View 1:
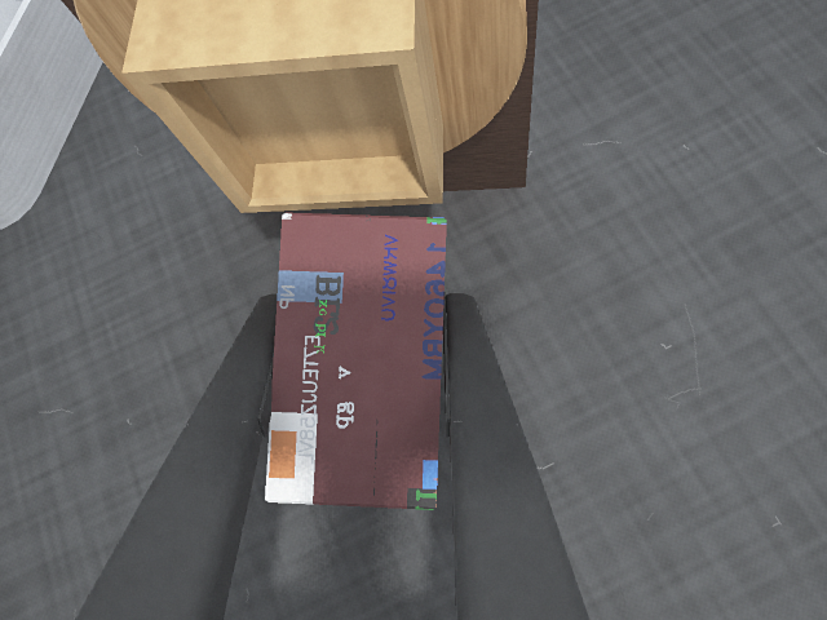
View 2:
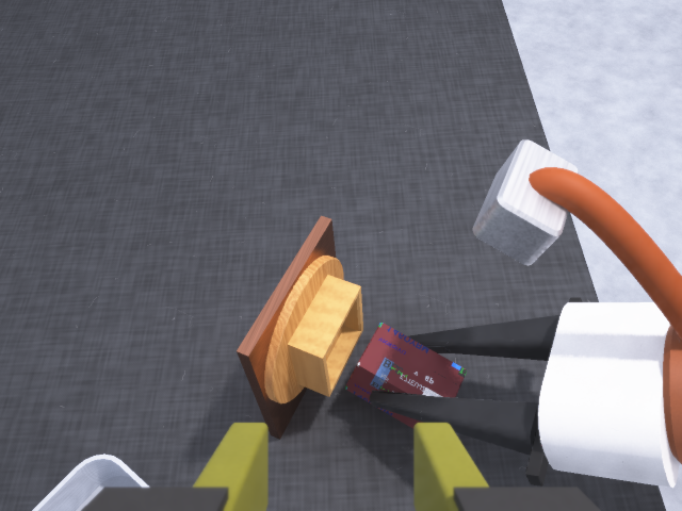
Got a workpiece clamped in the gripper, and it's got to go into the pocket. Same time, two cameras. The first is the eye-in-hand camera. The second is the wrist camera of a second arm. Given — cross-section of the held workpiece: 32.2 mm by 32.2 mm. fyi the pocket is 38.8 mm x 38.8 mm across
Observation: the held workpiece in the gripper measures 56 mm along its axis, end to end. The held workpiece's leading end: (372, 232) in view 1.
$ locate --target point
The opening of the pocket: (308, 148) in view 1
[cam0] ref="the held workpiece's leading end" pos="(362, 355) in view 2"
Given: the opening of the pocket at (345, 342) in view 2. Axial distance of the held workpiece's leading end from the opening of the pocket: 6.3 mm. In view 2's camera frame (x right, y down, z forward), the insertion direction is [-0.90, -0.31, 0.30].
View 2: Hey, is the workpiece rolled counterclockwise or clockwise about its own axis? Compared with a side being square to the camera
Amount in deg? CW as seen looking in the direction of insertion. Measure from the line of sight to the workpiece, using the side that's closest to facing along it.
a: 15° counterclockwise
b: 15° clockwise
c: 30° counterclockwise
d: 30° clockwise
d
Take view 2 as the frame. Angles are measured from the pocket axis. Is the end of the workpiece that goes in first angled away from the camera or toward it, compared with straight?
toward
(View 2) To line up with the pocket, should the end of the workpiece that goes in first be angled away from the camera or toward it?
away
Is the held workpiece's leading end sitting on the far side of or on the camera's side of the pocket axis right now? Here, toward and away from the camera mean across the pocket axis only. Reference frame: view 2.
Far side
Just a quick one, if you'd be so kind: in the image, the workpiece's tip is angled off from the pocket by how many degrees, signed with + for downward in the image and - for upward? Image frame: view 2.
-8°
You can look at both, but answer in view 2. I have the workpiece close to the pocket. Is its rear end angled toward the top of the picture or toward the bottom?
Bottom
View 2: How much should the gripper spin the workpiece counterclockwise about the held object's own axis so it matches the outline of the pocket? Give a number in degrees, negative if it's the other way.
7
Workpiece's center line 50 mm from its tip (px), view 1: (361, 461)
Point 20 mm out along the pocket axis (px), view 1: (299, 244)
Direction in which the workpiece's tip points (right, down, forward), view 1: [0.04, -1.00, 0.09]
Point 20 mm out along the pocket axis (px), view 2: (378, 355)
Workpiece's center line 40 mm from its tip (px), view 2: (423, 390)
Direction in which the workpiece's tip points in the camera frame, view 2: [-0.87, -0.48, 0.13]
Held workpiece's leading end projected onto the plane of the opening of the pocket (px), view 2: (352, 351)
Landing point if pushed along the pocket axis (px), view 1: (373, 207)
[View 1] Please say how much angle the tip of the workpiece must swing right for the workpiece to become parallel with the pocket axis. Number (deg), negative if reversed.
1
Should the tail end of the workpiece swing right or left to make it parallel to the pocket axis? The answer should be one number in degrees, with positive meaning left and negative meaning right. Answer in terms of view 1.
1
